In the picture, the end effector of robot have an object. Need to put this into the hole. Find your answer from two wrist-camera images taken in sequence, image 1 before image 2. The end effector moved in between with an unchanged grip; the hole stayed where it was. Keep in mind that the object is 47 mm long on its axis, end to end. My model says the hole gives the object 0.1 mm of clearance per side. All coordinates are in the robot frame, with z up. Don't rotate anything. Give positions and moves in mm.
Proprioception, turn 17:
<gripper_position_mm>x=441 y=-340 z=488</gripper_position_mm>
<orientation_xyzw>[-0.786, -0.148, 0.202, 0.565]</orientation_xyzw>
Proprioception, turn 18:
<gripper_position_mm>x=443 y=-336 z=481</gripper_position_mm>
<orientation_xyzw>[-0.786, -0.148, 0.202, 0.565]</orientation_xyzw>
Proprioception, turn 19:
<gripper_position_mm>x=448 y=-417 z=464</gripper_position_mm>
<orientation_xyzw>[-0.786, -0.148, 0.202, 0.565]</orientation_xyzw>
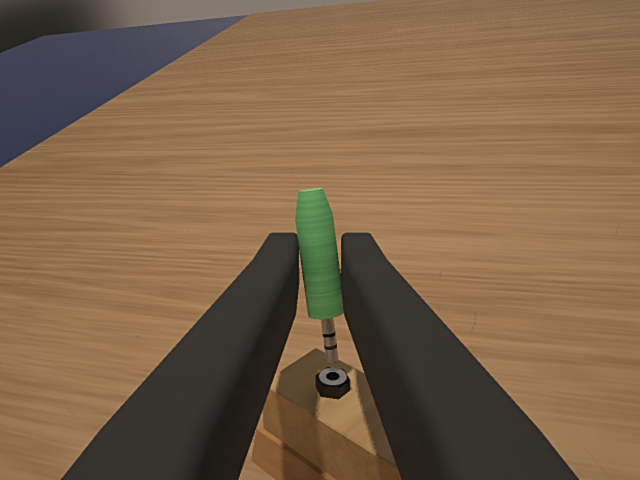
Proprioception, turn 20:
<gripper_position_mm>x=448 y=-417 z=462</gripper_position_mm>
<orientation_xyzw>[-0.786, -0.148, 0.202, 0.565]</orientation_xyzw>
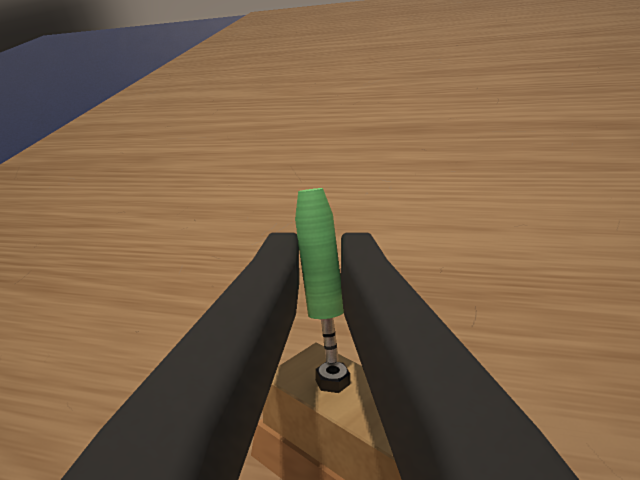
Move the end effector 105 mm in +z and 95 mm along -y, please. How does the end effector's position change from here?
x=0 y=-95 z=105
